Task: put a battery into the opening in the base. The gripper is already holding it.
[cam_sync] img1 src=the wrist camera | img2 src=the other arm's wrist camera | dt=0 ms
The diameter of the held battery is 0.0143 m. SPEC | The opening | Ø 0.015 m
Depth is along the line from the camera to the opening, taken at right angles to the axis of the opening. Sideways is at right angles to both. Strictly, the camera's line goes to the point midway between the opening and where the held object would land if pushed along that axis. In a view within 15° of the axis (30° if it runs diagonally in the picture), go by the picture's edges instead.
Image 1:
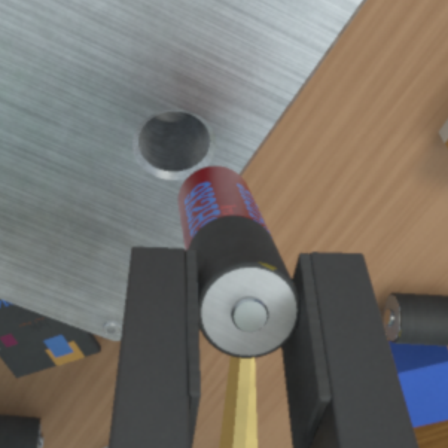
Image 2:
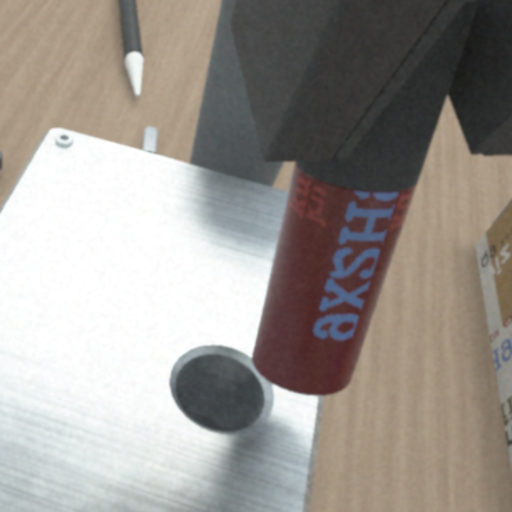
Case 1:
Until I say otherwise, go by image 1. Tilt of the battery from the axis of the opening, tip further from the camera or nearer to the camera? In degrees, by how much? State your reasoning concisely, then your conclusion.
If it were straight, the battery would be seen about 37° from end-on
It's seen about 18° from end-on
Its rear end leans 37 - 18 = 19° nearer to the camera, so its tip points further from the camera
Final answer: further, 19 deg
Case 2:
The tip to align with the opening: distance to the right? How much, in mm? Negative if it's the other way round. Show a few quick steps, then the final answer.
Tip at [214, 200], opening at [174, 145]
Gap along the axis ≈ 12.2 mm
Pushed straight in, it lands at [210, 165]
Its miss has a component of 34.0 px to the right
Scale that way ≈ 4.83 px/mm
Offset = 34.0 / 4.83 = 7.0 mm
Final answer: -7.0
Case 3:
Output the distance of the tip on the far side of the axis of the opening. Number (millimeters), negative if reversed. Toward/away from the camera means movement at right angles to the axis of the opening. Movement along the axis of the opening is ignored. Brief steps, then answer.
Image 1: tip at [214, 200], opening at [174, 145]
Image 2: tip at [300, 366], opening at [221, 387]
Let g be the gap along the axis, d the offset away from image 1's camera, and s the offset to the right in image 1
s ≈ 7.0 mm
In image 1 it looks 11.1 mm out along the axis: 0.54 g + 0.84 d - 0.03 s = 11.1
In image 2 it looks 7.6 mm out along the axis: 0.58 g - 0.6 d + 0.54 s = 7.6
Solving: g = 12.3 mm, d = 5.5 mm
Final answer: 5.5
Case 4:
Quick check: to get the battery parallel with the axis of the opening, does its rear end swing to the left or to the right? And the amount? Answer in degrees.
left, 3 deg
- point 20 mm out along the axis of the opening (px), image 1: [177, 204]
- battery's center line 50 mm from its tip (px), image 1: [249, 312]
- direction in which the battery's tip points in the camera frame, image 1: [0.01, -0.23, 0.97]
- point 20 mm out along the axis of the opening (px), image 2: [256, 311]
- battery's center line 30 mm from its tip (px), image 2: [355, 170]
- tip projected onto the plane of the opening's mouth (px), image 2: [274, 408]
